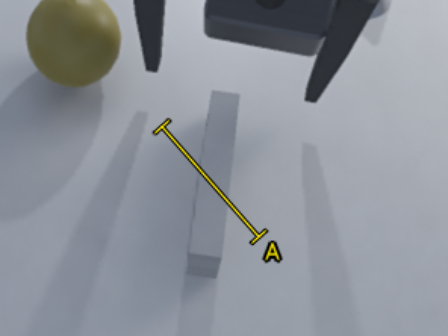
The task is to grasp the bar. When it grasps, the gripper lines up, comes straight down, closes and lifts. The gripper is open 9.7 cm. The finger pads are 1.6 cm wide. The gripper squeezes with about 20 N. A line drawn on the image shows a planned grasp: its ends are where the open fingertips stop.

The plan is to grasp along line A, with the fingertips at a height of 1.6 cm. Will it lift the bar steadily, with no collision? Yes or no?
Yes
